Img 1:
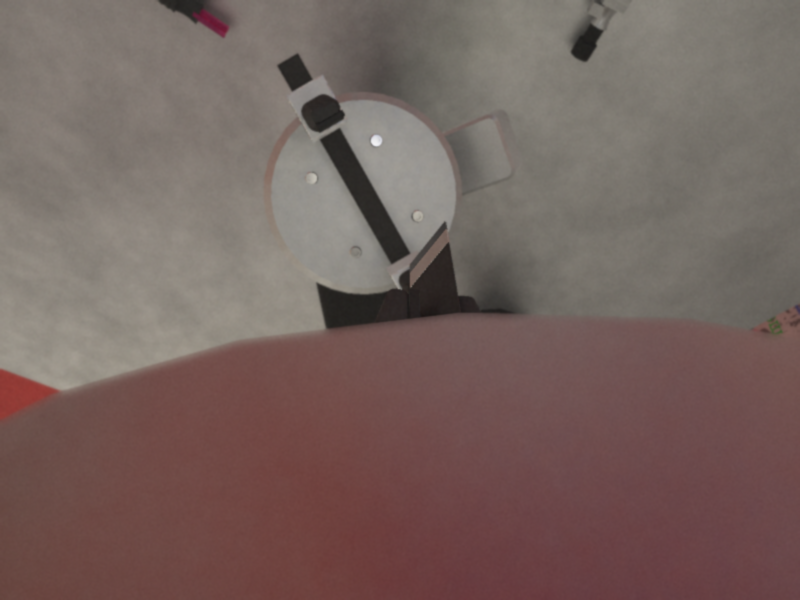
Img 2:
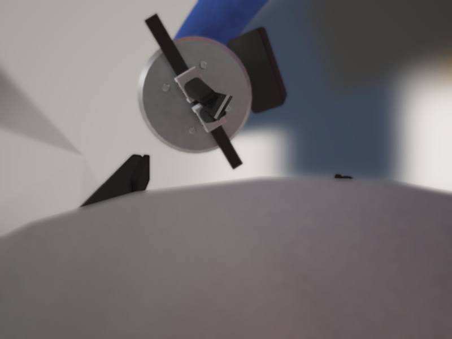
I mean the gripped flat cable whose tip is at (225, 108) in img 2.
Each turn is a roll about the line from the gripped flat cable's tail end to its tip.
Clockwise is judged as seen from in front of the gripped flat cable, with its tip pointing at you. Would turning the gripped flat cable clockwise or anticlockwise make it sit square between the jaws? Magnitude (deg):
29.0° clockwise
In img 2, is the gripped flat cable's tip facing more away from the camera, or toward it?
Toward
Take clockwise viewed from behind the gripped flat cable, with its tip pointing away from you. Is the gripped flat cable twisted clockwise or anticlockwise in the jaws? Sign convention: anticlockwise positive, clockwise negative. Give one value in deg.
-29.0
